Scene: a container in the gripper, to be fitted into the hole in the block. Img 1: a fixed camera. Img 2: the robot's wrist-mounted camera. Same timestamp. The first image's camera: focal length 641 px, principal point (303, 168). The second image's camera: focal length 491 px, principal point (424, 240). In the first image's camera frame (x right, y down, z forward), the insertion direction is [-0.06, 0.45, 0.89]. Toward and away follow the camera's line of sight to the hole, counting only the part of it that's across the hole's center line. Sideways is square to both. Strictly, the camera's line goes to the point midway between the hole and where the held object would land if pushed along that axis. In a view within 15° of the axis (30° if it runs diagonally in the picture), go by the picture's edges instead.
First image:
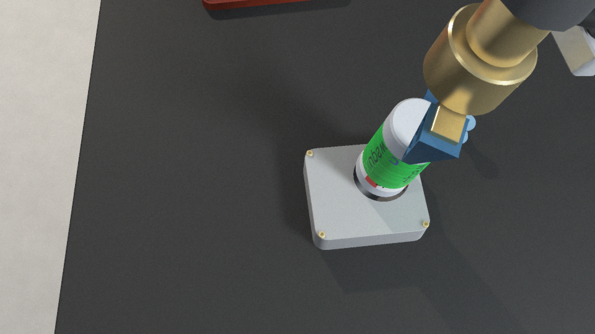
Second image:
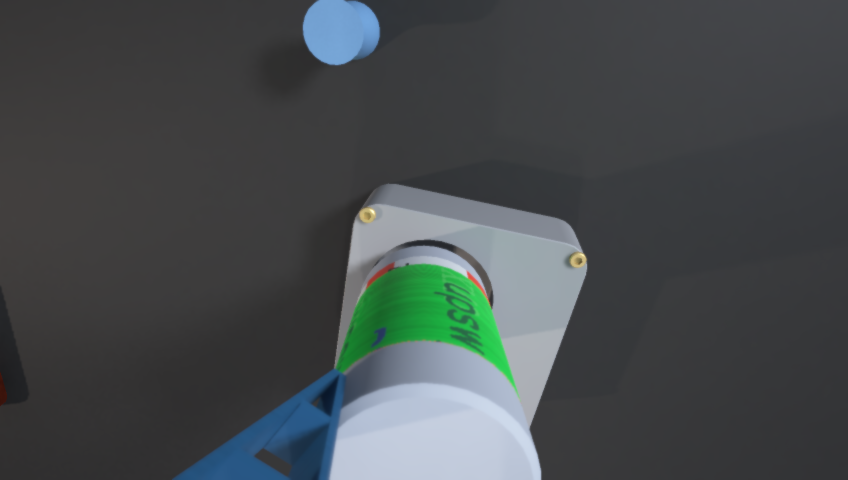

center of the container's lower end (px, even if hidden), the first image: (381, 171)
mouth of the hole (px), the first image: (381, 175)
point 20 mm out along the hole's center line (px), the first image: (384, 166)
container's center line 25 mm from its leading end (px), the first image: (390, 161)
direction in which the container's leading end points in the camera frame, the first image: [-0.21, 0.38, 0.90]
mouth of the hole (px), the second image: (428, 298)
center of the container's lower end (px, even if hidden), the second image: (423, 305)
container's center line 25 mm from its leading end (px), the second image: (423, 332)
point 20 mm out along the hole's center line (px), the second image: (423, 324)
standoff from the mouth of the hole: 5.6 mm
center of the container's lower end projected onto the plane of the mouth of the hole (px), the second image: (424, 298)
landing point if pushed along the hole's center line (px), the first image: (380, 174)
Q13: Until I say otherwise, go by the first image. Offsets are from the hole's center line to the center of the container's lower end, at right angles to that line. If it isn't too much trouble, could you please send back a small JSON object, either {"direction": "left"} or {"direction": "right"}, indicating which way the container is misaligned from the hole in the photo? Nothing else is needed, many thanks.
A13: {"direction": "left"}
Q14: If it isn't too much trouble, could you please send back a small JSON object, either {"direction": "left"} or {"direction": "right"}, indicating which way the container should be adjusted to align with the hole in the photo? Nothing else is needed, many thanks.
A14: {"direction": "right"}
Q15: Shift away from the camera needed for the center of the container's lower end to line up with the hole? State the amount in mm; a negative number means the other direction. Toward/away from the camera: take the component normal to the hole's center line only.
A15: -1.4
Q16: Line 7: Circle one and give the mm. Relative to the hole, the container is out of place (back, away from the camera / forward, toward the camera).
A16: Back, away from the camera, 1.4 mm
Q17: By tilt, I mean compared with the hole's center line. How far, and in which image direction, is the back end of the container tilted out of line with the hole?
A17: 9.8° to the right
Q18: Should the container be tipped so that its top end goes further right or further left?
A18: left
